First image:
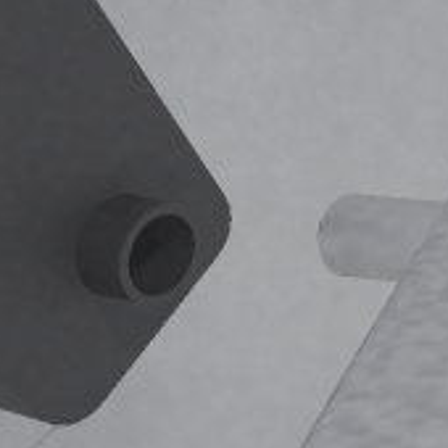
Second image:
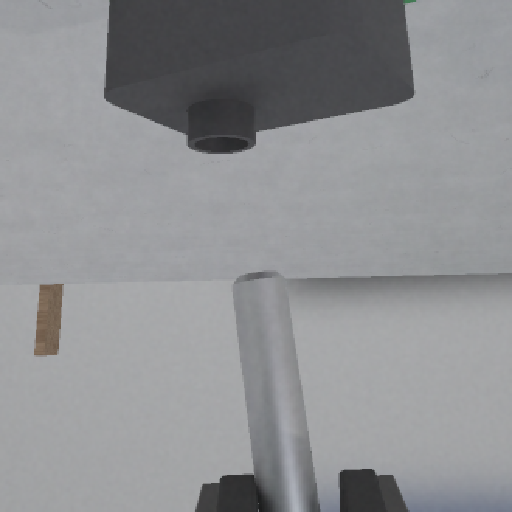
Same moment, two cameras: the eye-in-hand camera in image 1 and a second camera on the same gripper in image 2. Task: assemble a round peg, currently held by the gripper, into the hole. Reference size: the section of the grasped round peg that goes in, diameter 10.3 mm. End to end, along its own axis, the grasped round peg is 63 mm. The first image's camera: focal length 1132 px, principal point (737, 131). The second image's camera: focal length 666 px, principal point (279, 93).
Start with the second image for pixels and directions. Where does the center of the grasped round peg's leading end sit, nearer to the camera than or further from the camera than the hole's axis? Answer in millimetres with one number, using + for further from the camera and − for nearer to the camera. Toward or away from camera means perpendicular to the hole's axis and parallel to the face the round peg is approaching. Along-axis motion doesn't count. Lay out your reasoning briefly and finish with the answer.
The second image: leading end at (257, 274), hole at (221, 144)
The first image: leading end at (338, 233), hole at (162, 255)
Let g be the gap along the axis, d the offset away from the second image's camera, and s the offset to the right in the second image
s ≈ 6.5 mm
In the second image it looks 24.7 mm out along the axis: 0.96 g + 0.28 d - 0.01 s = 24.7
In the first image it looks -7.4 mm across the axis (down is positive): -0.5 d - 0.86 s = -7.4
Solving: g = 24.7 mm, d = 3.6 mm
Answer: 3.6
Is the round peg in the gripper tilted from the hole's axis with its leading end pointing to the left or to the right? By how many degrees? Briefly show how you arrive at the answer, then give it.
Leading end at (257, 274)
30 mm back along its center line: (281, 449)
If it were straight, that would be at (262, 451)
The difference has a component of 18.9 px to the right
At about 5.73 px/mm, that's 18.9 / 5.73 = 3.3 mm
Its back end leans asin(3.3 / 30) = 6° that way, so its leading end points to the left
Answer: 6° left
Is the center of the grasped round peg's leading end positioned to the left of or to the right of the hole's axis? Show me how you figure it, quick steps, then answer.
Leading end at (257, 274), hole at (221, 144)
Gap along the axis ≈ 24.8 mm
Pushed straight in, it lands at (254, 148)
Its miss has a component of 32.3 px to the right
Scale that way ≈ 4.99 px/mm
Offset = 32.3 / 4.99 = 6.5 mm
Answer: right
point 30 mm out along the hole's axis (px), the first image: (357, 300)
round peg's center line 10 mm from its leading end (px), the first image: (404, 240)
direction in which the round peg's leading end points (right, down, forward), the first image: [-0.94, -0.05, 0.35]
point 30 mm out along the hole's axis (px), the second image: (223, 303)
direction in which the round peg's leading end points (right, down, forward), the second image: [-0.15, -0.92, 0.36]
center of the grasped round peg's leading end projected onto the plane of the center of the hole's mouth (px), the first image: (179, 199)
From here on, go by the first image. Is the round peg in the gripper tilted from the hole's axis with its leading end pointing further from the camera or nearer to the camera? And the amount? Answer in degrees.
4° further
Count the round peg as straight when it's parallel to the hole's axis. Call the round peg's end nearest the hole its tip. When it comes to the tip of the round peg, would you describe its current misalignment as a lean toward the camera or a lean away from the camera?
Away
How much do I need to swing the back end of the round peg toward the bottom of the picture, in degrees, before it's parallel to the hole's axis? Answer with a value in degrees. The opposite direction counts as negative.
5
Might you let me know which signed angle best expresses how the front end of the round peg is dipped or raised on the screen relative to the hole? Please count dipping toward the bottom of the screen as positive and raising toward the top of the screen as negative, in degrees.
+5°
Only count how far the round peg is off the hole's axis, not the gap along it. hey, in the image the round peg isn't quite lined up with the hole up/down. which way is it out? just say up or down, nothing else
up
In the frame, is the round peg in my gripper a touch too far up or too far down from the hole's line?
up
